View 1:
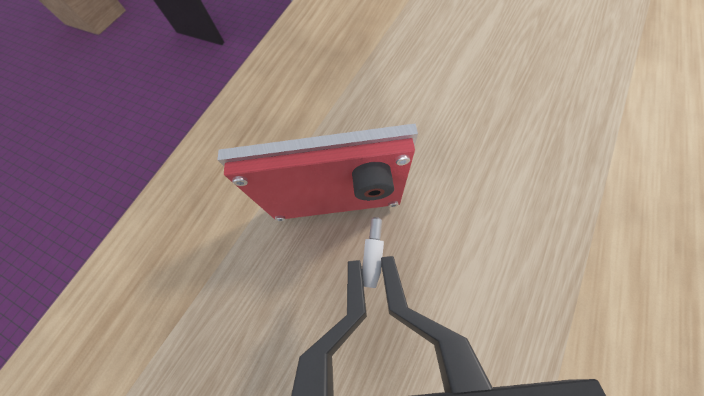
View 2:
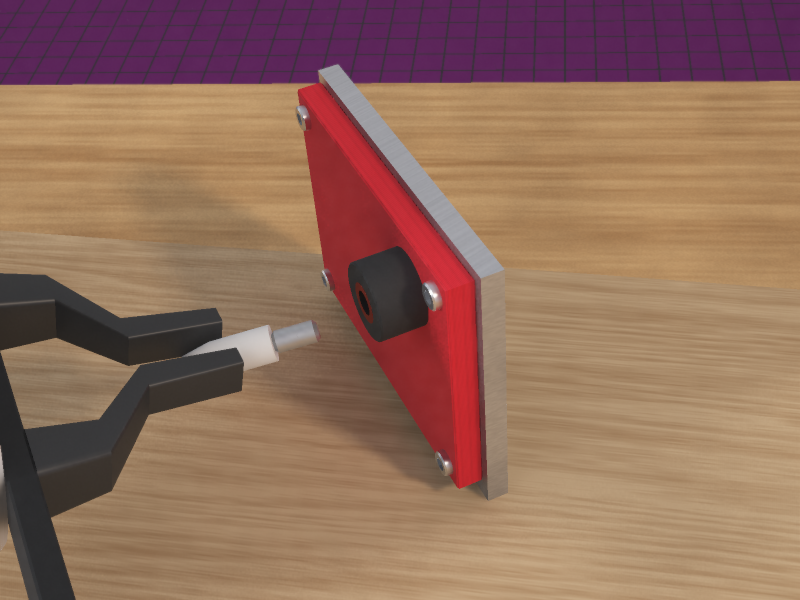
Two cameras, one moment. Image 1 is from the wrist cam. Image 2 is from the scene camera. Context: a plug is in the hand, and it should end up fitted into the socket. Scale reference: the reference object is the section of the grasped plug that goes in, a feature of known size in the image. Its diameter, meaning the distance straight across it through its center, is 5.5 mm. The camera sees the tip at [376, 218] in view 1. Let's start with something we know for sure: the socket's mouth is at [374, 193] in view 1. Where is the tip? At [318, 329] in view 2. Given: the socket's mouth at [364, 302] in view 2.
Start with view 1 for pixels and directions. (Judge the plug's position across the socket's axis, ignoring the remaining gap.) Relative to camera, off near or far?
Far
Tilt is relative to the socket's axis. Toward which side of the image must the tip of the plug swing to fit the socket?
Left
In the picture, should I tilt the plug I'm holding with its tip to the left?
Yes
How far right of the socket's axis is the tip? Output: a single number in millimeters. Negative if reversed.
-0.7
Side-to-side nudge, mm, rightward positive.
0.7 mm
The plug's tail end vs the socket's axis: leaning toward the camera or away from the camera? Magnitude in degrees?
7 deg away
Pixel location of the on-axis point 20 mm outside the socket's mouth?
[380, 231]
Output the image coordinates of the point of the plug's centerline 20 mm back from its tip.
[372, 259]
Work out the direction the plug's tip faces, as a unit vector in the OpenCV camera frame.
[0.12, -0.96, 0.24]
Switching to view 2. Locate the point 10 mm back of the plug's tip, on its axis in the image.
[277, 341]
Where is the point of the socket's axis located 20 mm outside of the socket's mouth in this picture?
[285, 331]
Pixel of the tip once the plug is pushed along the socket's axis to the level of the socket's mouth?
[364, 312]
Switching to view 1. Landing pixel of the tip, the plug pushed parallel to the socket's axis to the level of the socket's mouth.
[373, 195]
